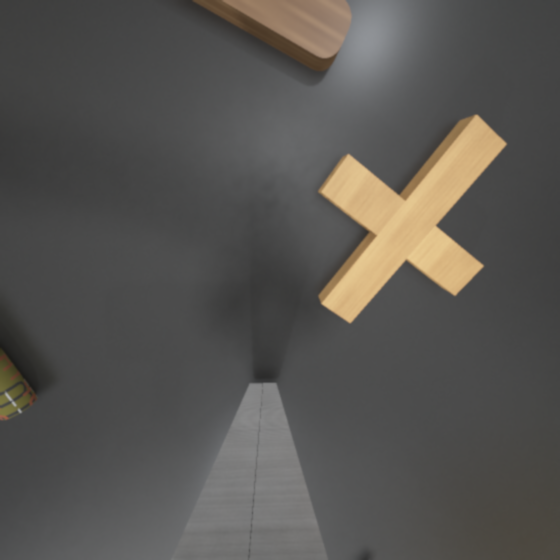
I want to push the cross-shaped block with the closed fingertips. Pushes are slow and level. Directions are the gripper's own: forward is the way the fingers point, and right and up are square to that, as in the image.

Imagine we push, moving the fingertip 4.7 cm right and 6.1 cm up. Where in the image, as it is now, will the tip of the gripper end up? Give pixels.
[356, 283]

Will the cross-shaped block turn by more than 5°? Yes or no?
No
